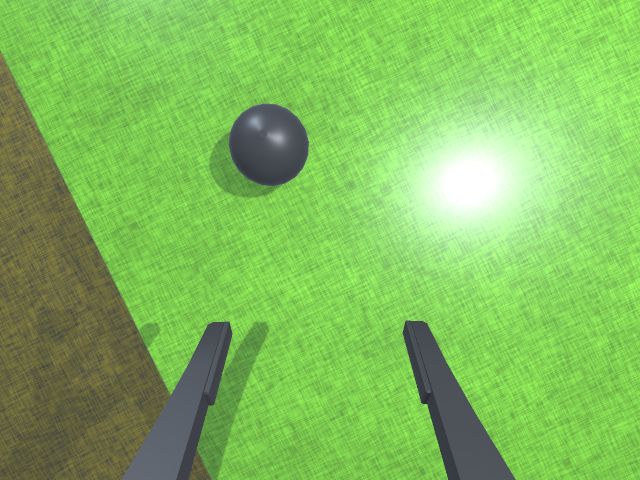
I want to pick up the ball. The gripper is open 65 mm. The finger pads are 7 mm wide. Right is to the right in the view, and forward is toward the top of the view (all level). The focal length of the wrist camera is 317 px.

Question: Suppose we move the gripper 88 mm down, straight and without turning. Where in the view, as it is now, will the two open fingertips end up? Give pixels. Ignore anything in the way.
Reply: [268, 288] and [367, 288]

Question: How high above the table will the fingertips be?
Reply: 35 mm

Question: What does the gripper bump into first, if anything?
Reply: Nothing
